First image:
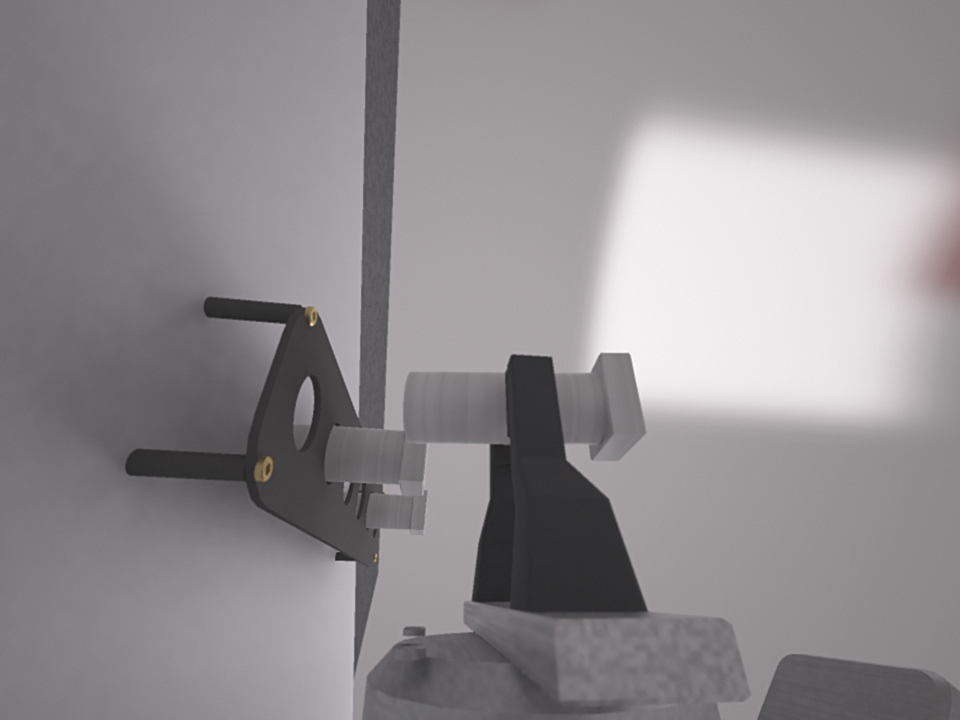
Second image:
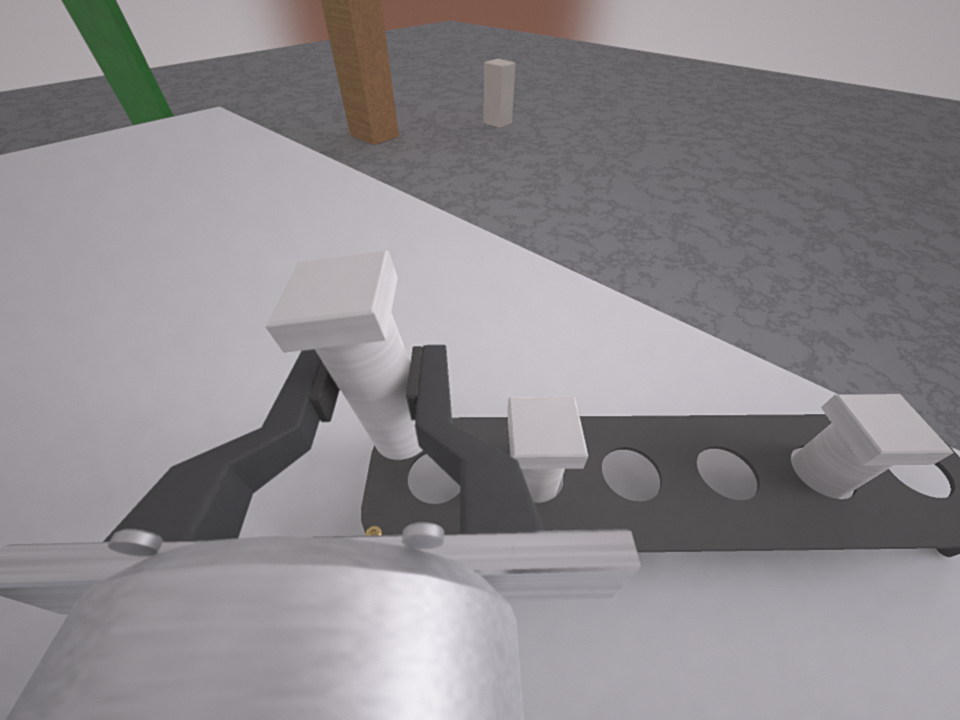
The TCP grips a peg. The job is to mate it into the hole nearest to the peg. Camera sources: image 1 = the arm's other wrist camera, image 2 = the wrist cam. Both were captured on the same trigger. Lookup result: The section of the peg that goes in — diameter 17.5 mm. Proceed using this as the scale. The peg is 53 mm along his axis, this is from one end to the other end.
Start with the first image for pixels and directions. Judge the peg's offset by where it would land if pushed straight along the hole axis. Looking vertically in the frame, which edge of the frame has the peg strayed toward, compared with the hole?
The top edge
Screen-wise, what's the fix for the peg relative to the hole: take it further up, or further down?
Take it further down on the screen.
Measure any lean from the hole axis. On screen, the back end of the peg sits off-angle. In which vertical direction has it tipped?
Up
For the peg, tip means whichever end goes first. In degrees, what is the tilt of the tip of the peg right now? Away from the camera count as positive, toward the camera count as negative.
+7.0°
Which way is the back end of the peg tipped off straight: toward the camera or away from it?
The back end is tipped toward the camera.
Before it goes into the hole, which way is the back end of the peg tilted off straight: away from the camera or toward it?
The back end is tilted 7.0° toward the camera.
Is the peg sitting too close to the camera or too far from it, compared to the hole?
Too close
